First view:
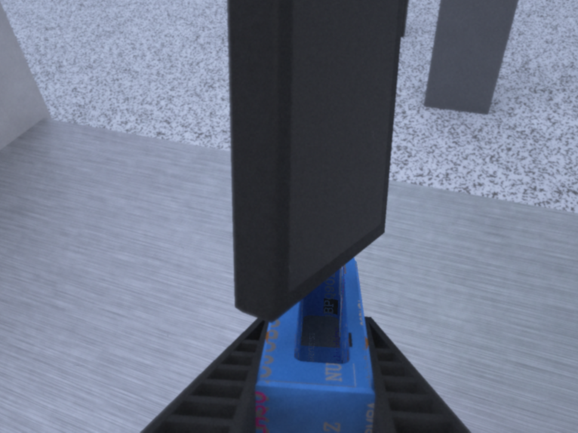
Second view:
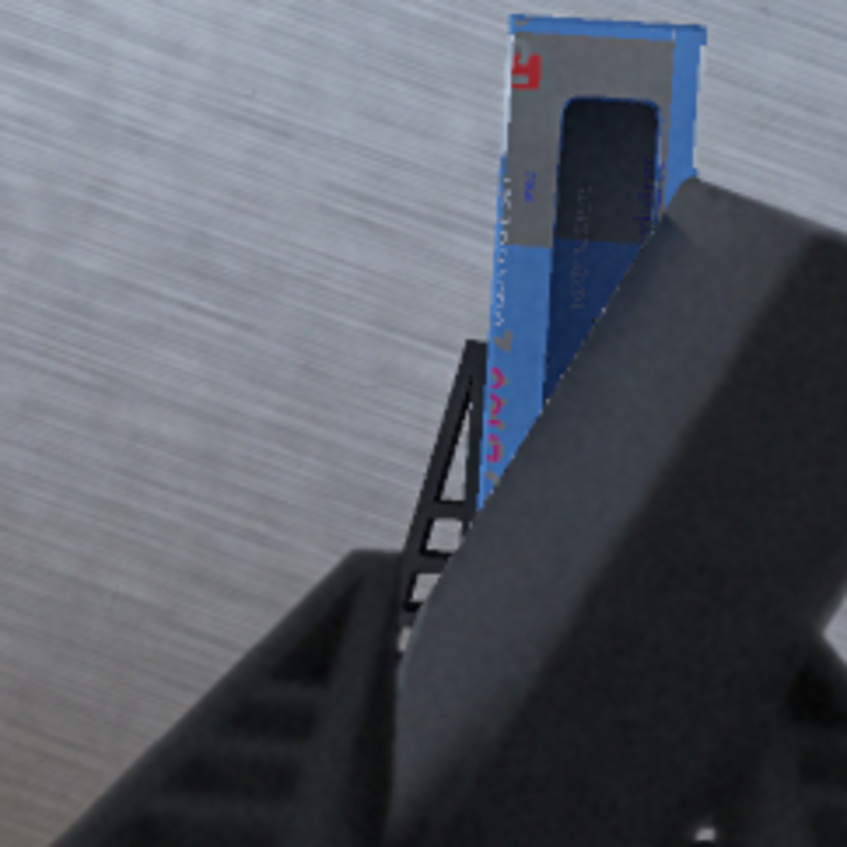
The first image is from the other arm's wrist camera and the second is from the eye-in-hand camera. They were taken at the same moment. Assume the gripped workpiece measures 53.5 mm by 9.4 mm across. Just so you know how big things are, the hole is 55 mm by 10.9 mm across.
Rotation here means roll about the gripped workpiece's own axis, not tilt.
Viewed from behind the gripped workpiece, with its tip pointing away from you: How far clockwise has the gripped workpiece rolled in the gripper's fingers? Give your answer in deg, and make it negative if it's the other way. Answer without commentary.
28

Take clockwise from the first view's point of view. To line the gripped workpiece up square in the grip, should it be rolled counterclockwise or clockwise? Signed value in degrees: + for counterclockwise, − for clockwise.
28

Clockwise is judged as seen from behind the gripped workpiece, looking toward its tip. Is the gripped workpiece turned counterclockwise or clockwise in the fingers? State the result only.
clockwise

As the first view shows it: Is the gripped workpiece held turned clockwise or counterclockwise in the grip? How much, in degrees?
28° clockwise

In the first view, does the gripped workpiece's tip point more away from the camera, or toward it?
away
